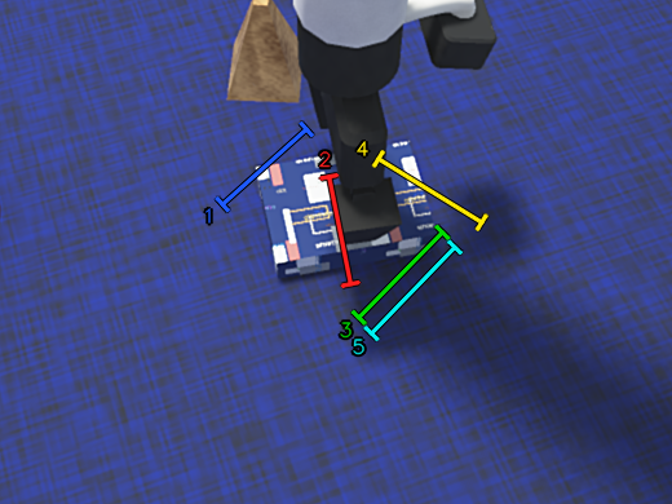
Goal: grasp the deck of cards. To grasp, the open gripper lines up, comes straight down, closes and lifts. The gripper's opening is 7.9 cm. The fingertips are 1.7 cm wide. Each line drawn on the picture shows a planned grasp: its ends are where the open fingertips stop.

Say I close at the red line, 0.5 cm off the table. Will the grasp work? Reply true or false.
false
